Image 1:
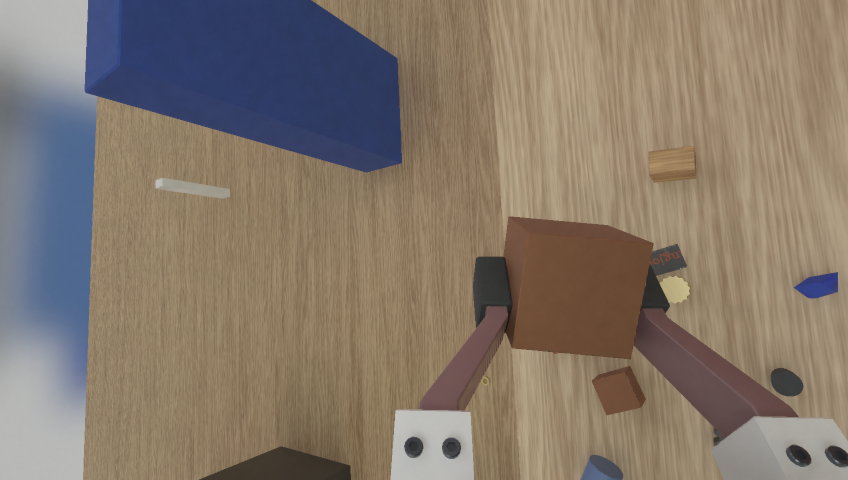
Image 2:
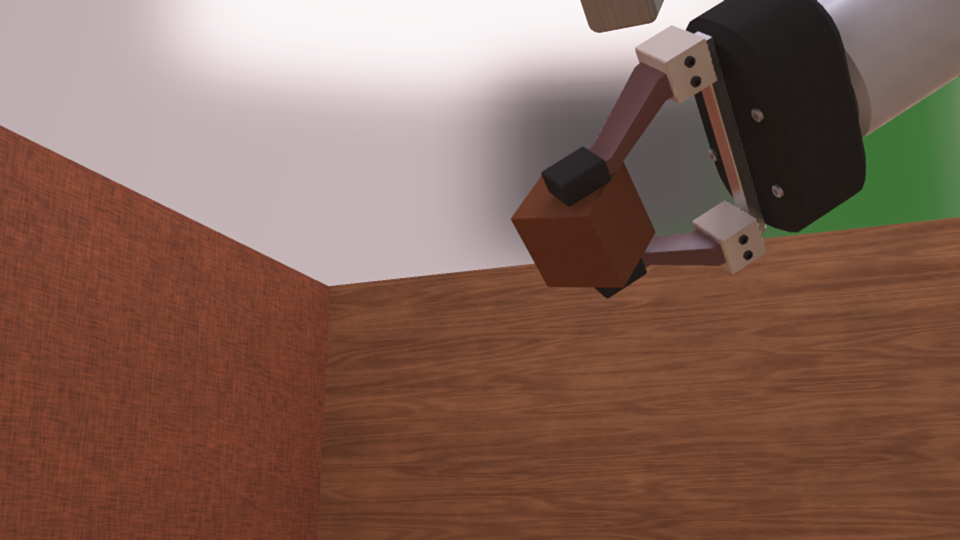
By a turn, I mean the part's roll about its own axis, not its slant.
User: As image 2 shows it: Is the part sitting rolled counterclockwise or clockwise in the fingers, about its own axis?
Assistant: counterclockwise
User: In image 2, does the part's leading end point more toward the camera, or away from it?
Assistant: toward
